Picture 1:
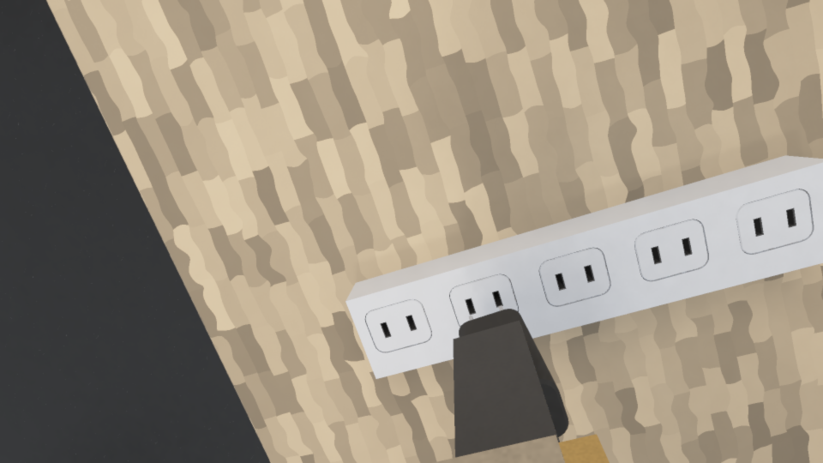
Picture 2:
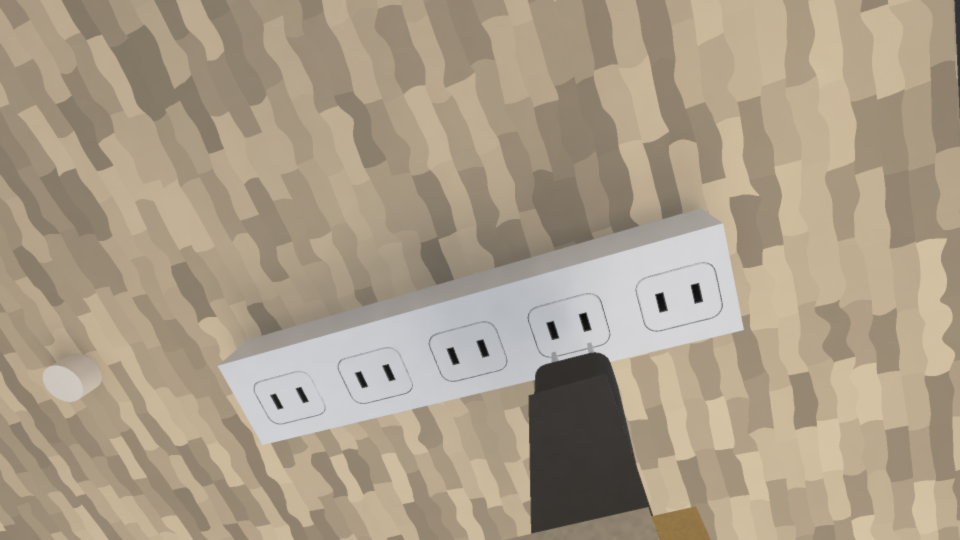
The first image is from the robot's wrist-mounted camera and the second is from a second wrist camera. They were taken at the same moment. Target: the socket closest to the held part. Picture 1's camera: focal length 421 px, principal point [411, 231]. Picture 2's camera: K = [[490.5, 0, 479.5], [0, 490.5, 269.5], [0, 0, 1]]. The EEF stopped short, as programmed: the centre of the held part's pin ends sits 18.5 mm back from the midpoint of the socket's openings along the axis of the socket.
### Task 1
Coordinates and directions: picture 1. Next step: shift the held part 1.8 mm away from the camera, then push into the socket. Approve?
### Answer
Yes. It's already straight, so go ahead.

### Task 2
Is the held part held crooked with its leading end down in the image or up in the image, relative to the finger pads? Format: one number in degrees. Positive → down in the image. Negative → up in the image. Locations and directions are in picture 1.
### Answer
3
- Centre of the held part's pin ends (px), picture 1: [487, 317]
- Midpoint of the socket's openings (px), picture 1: [484, 302]
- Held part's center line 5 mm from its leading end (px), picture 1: [489, 322]
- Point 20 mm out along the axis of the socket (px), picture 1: [488, 322]
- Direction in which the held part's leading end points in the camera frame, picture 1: [0.04, -0.23, 0.97]
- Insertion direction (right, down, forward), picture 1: [0.07, -0.24, 0.97]
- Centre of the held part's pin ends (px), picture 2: [573, 354]
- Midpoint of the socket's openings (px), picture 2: [568, 326]
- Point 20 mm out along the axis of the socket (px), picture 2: [572, 352]
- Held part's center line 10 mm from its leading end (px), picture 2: [575, 370]
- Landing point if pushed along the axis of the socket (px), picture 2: [569, 330]
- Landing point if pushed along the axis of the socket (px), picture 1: [483, 299]
